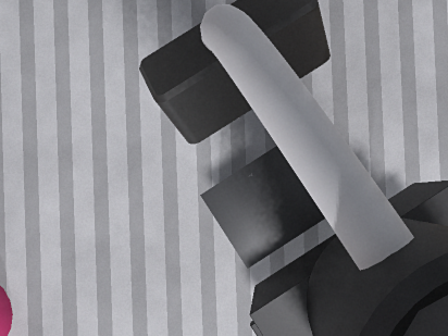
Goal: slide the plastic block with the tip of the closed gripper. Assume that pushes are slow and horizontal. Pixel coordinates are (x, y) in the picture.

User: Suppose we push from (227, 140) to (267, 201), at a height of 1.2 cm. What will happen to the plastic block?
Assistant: It slides along with almost no turn.
